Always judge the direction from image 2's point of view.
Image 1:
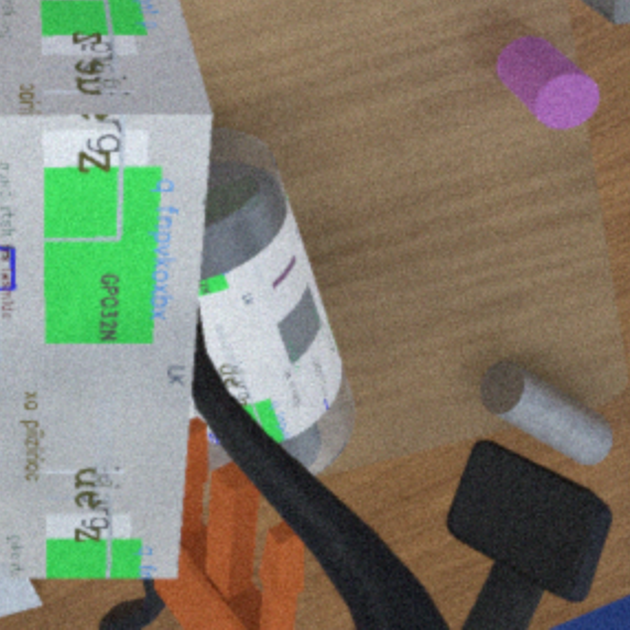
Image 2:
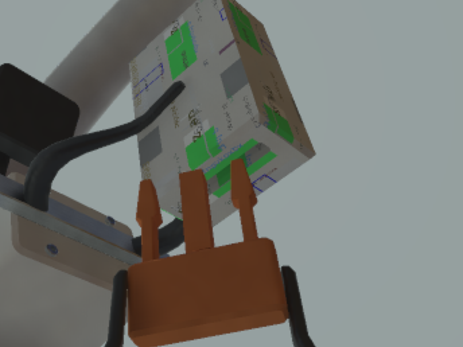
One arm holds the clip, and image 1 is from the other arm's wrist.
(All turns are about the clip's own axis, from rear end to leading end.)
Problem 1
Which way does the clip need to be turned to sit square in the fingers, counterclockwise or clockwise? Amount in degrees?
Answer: Clockwise, 13.9 deg
